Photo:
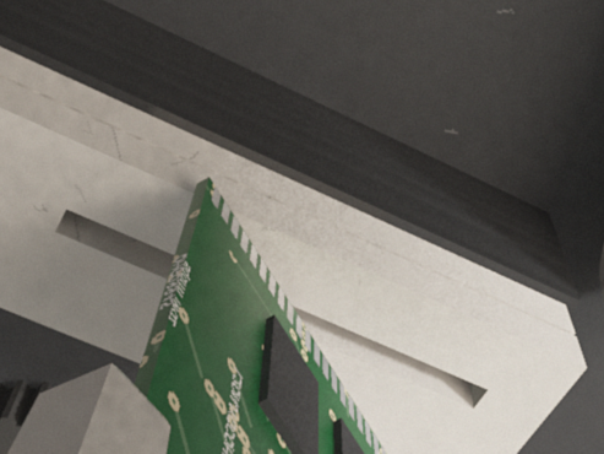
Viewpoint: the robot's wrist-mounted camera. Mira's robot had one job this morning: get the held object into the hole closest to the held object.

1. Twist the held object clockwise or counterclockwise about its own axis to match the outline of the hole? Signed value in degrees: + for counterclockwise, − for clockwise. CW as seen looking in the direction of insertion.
32

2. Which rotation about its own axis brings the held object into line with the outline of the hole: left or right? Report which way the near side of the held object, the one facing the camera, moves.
left

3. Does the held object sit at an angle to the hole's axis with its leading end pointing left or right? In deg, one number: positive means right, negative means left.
-1

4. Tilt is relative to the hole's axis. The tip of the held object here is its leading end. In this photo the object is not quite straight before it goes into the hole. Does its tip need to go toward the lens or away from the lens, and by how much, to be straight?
Toward the lens, 10°

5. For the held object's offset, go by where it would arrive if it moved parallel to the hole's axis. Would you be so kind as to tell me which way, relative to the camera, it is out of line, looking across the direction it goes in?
Away from the camera

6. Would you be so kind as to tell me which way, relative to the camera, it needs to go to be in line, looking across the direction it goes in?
Toward the camera
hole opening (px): x=280, y=314
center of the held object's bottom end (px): x=323, y=366
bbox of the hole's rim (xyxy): [54, 208, 488, 408]
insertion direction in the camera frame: [0.00, -0.38, 0.92]
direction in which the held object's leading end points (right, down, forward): [-0.03, -0.22, 0.97]
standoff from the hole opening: 3.7 mm
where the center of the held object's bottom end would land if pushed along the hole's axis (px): x=324, y=343
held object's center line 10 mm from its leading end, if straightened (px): x=322, y=435
